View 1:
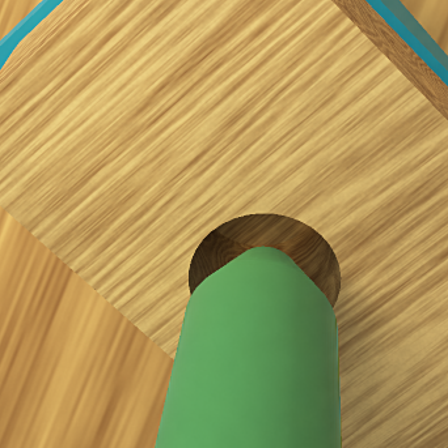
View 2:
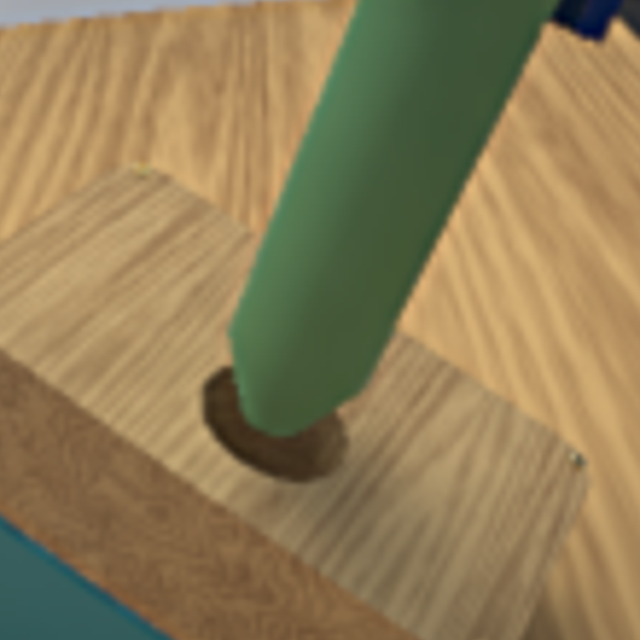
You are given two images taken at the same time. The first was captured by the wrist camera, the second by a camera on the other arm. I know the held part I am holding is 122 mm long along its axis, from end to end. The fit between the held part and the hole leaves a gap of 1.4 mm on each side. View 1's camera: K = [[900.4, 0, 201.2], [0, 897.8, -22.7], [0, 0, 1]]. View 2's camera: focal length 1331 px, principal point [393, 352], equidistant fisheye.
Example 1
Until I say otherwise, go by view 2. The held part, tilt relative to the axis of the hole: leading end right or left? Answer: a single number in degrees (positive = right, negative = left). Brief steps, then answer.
Leading end at [274, 411]
50 mm back along its center line: [356, 222]
If it were straight, that would be at [377, 226]
The difference has a component of 19.7 px left
At about 5.56 px/mm, that's 19.7 / 5.56 = 3.5 mm
Its tail end leans asin(3.5 / 50) = 4° that way, so its leading end points right
Answer: 4

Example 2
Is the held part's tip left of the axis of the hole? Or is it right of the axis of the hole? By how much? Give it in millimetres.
left, 1.0 mm

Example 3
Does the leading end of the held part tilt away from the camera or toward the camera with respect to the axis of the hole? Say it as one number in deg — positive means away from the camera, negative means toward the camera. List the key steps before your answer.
Leading end at [274, 411]
50 mm back along its center line: [356, 222]
If it were straight, that would be at [377, 226]
The difference has a component of 6.4 px toward the camera
At about 2.89 px/mm, that's 6.4 / 2.89 = 2.2 mm
Its tail end leans asin(2.2 / 50) = 3° that way, so its leading end points away from the camera
Answer: 3

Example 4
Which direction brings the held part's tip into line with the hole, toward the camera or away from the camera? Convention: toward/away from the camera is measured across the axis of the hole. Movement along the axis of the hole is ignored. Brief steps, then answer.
View 2: leading end at [274, 411], hole at [275, 420]
View 1: leading end at [265, 275], hole at [264, 280]
Let g be the gap along the axis, d the offset away from view 2's camera, and s the offset to the right in view 2
s ≈ -1.0 mm
In view 2 it looks 1.6 mm out along the axis: 0.76 g + 0.65 d = 1.6
In view 1 it looks -1.1 mm out along the axis: 0.57 g - 0.61 d + 0.54 s = -1.1
Solving: g = 0.7 mm, d = 1.6 mm
Answer: toward

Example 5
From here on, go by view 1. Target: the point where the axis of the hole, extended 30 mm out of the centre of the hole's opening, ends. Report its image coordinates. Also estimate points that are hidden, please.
[268, 381]

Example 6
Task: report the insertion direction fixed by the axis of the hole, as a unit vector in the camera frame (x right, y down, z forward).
[0.04, -0.28, 0.96]

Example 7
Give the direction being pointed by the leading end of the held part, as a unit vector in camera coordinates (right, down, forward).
[0.12, -0.27, 0.95]

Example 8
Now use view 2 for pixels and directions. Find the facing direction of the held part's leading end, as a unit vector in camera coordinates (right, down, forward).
[-0.35, 0.70, 0.62]

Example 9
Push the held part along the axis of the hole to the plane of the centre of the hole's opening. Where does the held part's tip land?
[273, 413]

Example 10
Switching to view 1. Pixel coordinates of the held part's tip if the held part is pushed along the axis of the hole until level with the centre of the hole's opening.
[265, 272]
